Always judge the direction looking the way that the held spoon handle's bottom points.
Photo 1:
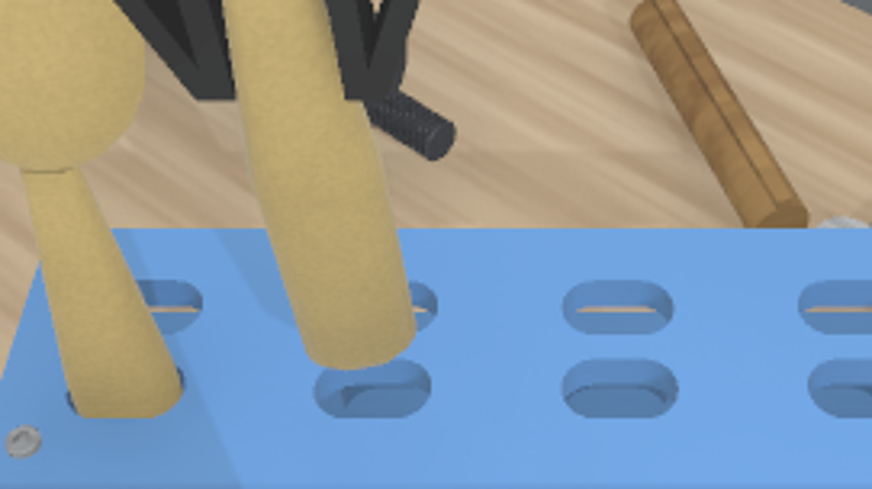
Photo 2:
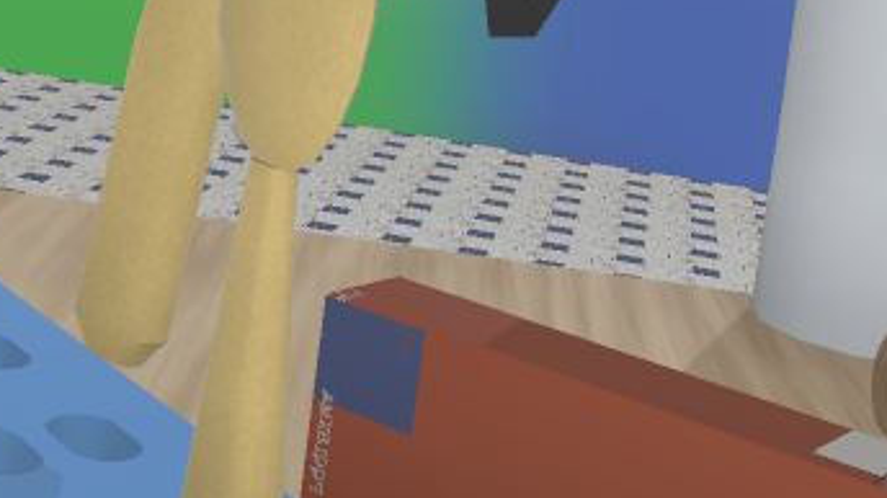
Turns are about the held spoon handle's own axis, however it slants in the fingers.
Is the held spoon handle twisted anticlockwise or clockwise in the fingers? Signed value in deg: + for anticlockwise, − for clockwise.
12

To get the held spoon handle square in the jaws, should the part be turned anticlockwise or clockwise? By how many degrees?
clockwise, 12 deg
